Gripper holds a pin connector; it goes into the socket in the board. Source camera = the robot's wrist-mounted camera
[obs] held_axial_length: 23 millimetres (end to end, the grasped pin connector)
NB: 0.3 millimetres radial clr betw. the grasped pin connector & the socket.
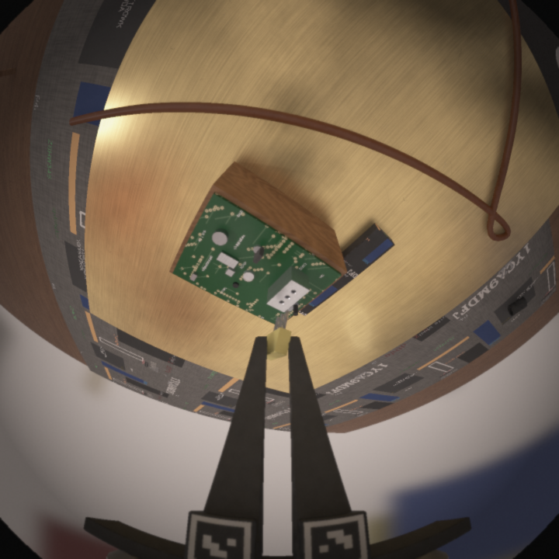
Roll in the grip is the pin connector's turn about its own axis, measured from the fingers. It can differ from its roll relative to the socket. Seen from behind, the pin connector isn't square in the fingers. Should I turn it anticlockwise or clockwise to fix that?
anticlockwise
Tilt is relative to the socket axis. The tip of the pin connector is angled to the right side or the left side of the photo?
It is angled to the right side.
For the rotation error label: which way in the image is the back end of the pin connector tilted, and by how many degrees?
Left, 10°
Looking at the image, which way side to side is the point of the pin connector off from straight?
Right
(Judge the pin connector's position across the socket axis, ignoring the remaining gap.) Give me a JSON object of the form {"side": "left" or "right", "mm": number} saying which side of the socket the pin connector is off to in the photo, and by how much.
{"side": "left", "mm": 2.2}
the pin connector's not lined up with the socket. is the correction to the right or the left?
to the right
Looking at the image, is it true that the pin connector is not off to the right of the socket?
Yes
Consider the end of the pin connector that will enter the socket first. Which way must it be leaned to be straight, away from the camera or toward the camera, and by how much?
Away from the camera, 13°
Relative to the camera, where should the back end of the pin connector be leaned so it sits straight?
Toward the camera
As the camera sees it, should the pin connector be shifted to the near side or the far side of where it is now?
the near side
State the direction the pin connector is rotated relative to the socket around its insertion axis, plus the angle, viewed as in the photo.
counterclockwise, 8°
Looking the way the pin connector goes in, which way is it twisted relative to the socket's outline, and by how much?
Counterclockwise, 8°
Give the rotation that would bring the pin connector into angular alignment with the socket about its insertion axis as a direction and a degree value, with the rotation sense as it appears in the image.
clockwise 8 deg
